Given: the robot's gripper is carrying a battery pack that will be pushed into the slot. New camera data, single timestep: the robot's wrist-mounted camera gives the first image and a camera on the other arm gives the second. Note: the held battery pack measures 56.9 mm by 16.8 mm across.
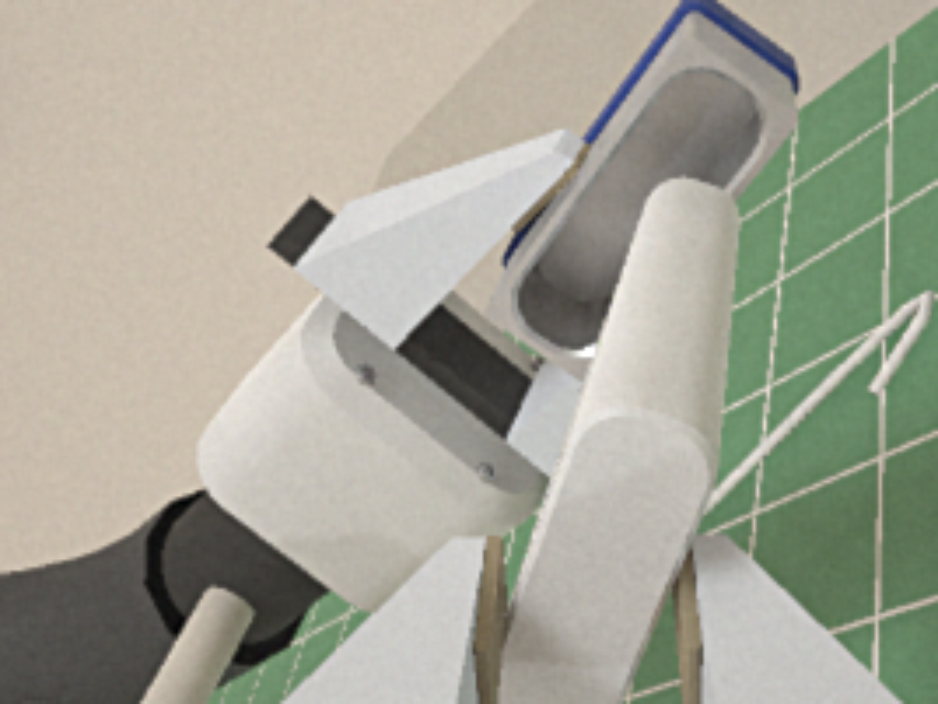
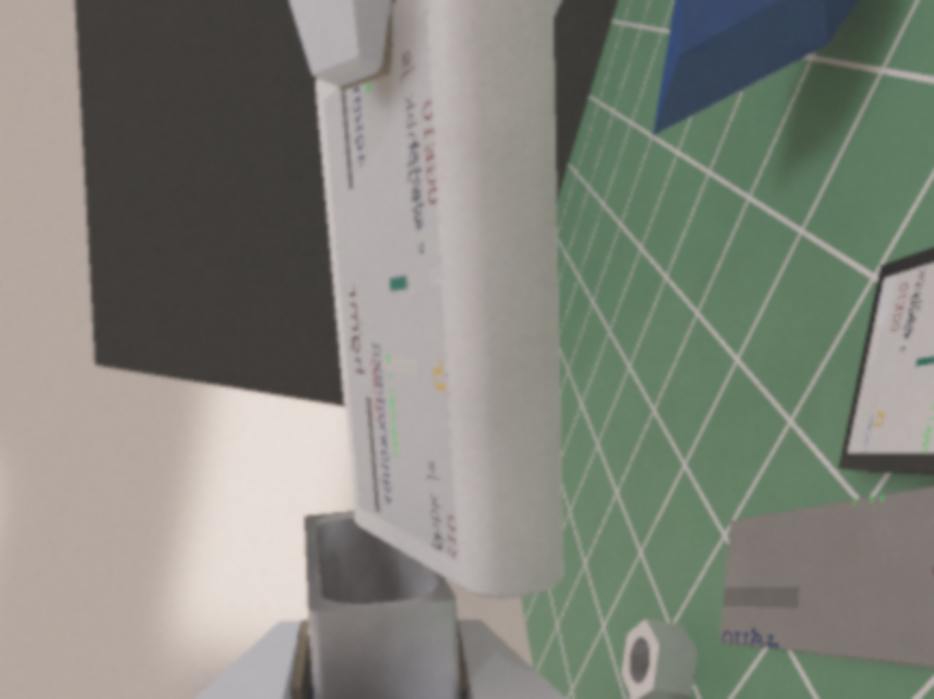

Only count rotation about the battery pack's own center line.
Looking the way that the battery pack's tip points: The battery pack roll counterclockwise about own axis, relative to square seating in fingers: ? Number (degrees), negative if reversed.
-19
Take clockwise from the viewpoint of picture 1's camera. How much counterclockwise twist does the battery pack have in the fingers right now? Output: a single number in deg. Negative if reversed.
-19
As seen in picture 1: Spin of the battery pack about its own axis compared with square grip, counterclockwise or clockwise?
Clockwise
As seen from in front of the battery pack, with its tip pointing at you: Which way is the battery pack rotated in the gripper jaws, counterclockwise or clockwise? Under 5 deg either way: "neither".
Counterclockwise
